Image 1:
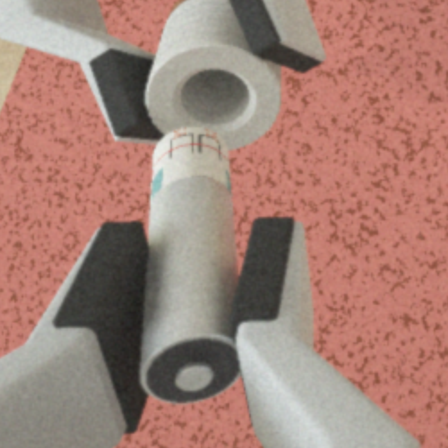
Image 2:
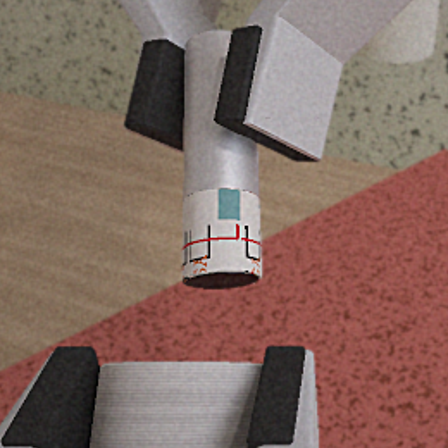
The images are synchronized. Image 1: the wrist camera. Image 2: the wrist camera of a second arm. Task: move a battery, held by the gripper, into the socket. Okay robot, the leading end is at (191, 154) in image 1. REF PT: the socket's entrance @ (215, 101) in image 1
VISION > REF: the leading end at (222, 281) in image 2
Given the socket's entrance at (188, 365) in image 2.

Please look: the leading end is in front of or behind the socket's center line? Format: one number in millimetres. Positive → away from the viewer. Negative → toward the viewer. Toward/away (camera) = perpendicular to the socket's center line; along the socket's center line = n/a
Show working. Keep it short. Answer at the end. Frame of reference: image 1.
Image 1: leading end at (191, 154), socket at (215, 101)
Image 2: leading end at (222, 281), socket at (188, 365)
Let g be the gap along the axis, d the offset away from image 1's camera, and s the offset to the right in image 1
s ≈ -3.1 mm
In image 1 it looks 11.2 mm out along the axis: 0.57 g + 0.82 d + 0.01 s = 11.2
In image 2 it looks 14.7 mm out along the axis: 1.0 g - 0.02 d - 0.03 s = 14.7
Solving: g = 14.7 mm, d = 3.5 mm
Final answer: 3.5
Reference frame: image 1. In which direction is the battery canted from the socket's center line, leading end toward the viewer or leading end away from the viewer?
away
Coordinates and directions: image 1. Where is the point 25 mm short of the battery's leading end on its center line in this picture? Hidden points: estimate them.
(192, 244)
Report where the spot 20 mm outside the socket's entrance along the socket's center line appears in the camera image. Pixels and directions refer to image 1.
(206, 159)
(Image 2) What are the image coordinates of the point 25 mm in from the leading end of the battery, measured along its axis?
(221, 156)
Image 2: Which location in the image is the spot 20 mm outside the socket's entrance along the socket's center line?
(199, 252)
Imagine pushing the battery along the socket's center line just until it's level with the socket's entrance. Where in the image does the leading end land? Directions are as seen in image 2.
(215, 365)
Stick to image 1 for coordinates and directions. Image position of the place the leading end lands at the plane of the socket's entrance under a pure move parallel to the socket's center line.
(198, 112)
